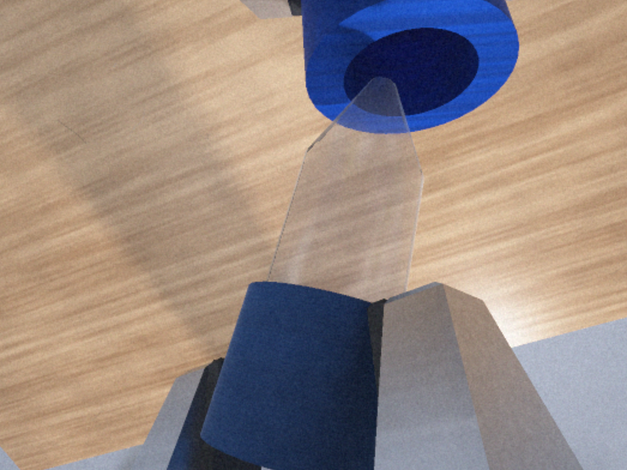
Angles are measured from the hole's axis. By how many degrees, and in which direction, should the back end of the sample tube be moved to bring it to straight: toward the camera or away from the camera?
3.9°, away from the camera
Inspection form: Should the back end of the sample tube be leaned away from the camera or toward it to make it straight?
The back end should be leaned 3.9° away from the camera.
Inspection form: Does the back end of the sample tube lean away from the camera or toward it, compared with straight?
The back end leans 3.9° toward the camera.
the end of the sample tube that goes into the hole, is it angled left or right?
right
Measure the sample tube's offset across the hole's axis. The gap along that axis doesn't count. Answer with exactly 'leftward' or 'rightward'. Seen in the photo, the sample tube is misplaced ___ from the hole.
leftward
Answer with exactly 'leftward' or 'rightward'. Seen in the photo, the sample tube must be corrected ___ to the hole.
rightward
